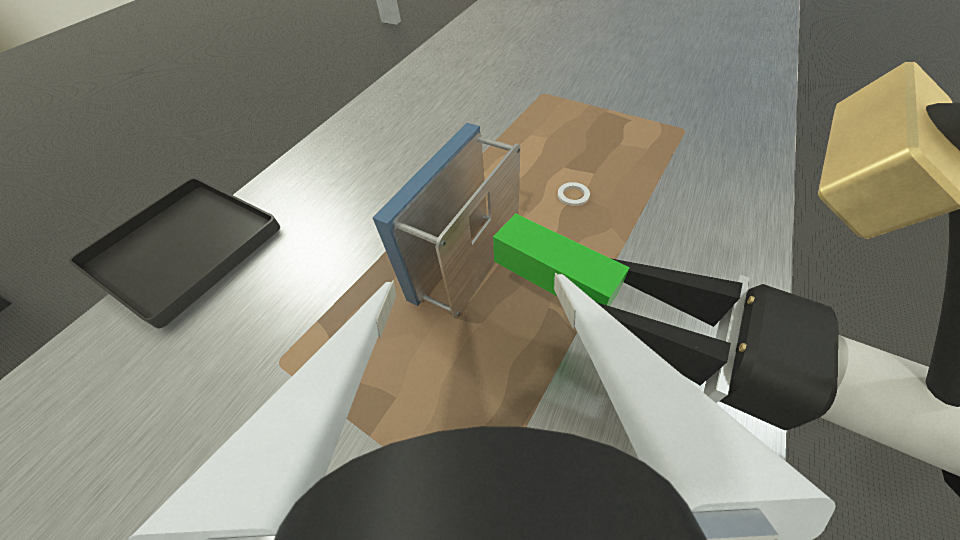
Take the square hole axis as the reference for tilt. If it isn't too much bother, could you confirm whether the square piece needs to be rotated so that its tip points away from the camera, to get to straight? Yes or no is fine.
No
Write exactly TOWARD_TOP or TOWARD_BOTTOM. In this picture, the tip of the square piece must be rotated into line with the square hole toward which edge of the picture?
TOWARD_BOTTOM
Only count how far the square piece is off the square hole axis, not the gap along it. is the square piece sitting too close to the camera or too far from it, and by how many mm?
too close to the camera, 6.5 mm
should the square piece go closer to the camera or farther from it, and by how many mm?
farther from the camera, 6.5 mm
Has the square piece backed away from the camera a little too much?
No
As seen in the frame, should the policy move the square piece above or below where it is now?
Above
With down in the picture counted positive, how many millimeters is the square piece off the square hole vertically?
7.7 mm
